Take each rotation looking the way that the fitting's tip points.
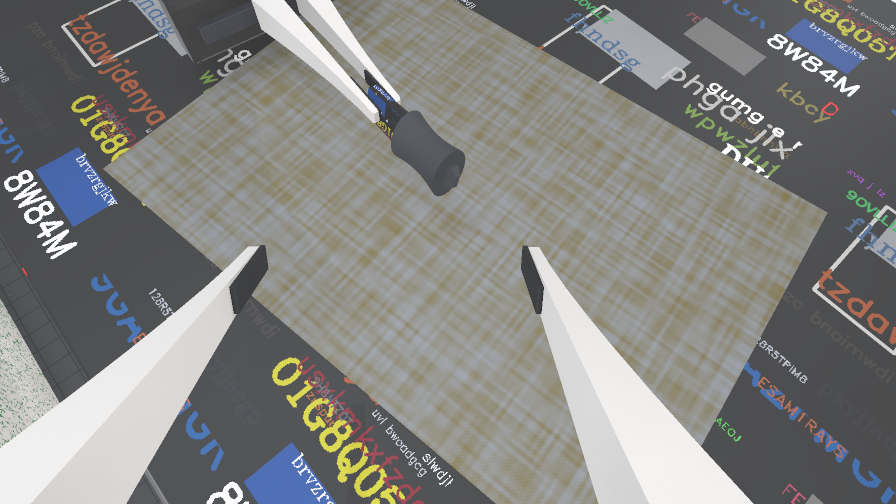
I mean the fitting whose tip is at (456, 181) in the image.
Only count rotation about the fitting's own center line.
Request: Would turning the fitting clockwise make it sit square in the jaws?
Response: yes

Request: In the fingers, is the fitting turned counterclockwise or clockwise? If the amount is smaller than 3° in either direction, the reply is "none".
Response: counterclockwise
